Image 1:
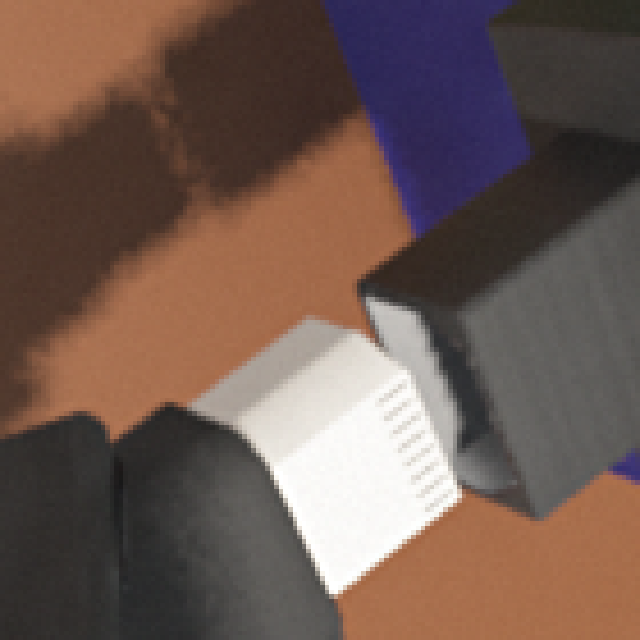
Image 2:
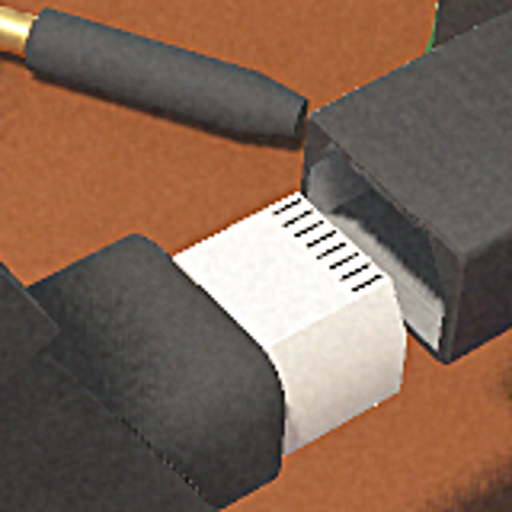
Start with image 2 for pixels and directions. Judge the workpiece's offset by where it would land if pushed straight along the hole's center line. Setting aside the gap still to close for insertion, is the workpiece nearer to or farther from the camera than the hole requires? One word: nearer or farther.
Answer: farther

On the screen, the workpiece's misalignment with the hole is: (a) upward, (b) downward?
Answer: (b) downward

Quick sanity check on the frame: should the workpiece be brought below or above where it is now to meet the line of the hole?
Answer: Above
